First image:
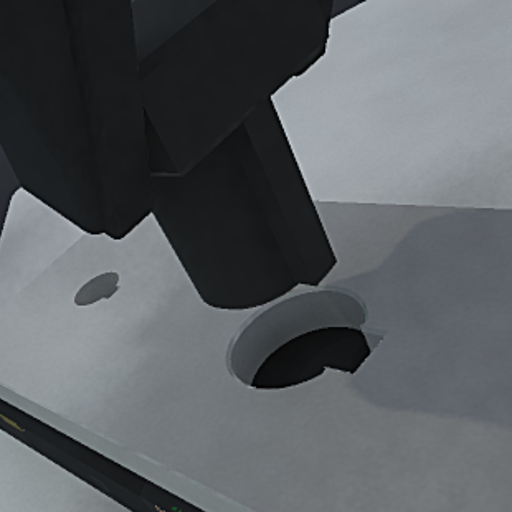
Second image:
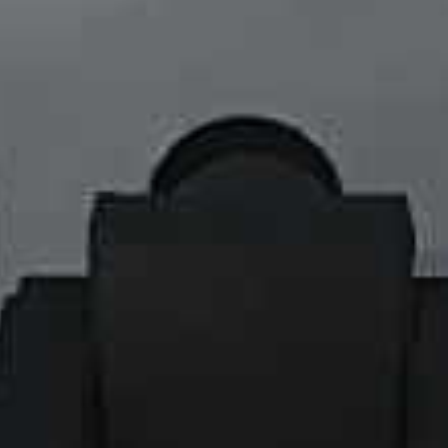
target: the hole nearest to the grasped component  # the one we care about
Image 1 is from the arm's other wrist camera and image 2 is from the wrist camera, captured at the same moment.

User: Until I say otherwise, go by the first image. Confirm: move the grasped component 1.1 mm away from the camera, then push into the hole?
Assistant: Not yet. That move goes the wrong way. Shift the grasped component 1.1 mm towards the camera. Then push it straight in.
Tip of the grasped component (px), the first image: [262, 271]
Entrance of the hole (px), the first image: [294, 334]
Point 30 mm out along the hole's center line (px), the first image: [198, 138]
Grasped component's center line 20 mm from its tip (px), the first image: [194, 132]
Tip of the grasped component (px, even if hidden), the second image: [251, 239]
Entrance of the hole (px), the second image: [245, 213]
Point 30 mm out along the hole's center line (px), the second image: [244, 330]
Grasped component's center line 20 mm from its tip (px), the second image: [250, 321]
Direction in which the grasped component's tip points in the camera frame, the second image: [0.01, -0.34, 0.94]
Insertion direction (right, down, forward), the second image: [0.00, -0.34, 0.94]
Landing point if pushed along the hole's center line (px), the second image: [251, 204]
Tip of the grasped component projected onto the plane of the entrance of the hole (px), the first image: [291, 330]
